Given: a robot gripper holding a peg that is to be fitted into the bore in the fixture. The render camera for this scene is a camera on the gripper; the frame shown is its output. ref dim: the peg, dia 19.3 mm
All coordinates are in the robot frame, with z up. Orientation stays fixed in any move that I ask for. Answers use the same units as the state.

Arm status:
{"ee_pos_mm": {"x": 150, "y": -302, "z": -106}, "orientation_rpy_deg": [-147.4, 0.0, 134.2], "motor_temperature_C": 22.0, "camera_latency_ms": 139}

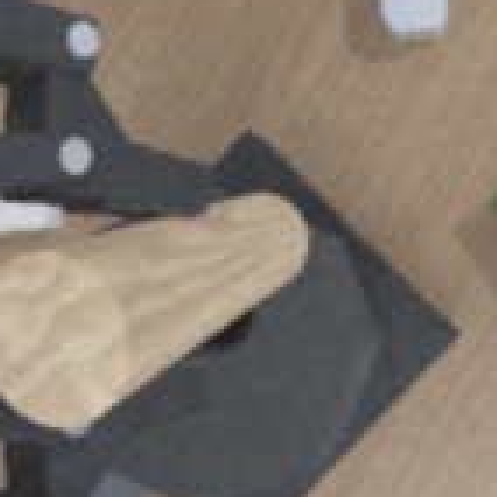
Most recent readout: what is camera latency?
139 ms
